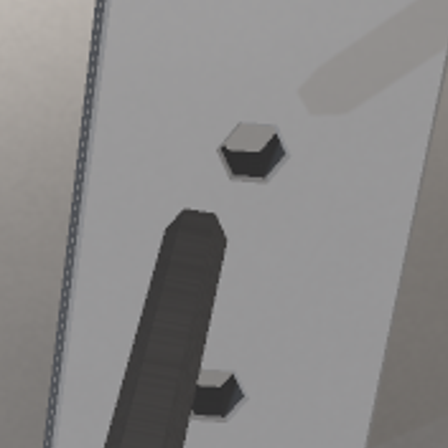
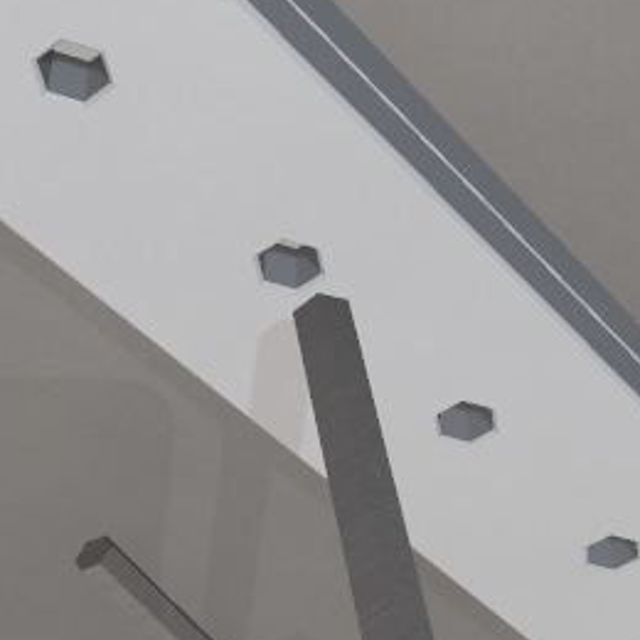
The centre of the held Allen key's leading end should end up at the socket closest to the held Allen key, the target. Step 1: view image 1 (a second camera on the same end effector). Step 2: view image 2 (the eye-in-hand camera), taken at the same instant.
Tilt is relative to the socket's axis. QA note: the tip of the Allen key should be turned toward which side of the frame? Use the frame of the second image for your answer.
Right
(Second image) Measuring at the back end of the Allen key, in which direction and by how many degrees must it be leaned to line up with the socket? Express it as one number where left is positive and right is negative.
+8°
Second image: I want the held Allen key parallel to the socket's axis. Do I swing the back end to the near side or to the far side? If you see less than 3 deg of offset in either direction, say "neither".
far side
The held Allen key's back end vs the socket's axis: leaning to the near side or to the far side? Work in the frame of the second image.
near side
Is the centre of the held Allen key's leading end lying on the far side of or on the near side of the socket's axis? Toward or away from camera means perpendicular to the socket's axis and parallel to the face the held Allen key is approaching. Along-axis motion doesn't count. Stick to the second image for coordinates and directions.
near side
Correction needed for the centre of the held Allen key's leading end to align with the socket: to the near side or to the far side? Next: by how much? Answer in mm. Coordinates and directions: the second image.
4.9 mm to the far side
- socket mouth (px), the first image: (253, 153)
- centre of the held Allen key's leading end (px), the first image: (196, 233)
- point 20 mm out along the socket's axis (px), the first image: (283, 277)
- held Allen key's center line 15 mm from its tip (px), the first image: (171, 334)
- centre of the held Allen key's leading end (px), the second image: (322, 316)
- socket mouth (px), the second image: (289, 267)
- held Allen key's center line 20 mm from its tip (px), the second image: (366, 504)
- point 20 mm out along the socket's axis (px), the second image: (285, 461)
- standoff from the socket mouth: 10.5 mm
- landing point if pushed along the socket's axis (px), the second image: (323, 219)
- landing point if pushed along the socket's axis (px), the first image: (186, 171)
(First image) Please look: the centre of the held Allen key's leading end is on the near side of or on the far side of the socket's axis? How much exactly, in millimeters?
0.4 mm to the far side
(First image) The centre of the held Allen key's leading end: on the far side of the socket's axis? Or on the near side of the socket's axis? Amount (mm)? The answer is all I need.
0.4 mm to the far side
